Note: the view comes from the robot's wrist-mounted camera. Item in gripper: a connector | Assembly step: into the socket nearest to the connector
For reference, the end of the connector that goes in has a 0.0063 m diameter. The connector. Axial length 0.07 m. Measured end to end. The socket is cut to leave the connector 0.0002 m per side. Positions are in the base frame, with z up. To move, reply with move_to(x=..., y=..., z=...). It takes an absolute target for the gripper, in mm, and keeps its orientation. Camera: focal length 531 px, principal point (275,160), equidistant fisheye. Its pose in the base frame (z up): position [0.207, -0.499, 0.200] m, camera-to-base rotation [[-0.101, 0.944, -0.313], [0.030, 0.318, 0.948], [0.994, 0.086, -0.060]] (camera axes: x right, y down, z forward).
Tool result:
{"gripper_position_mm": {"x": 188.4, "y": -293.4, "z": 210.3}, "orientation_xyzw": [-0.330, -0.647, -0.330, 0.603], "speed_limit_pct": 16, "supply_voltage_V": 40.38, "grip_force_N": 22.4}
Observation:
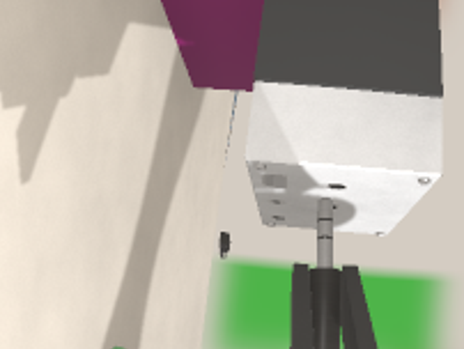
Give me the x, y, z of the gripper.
{"x": 188.4, "y": -293.4, "z": 210.3}
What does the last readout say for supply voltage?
40.38 V
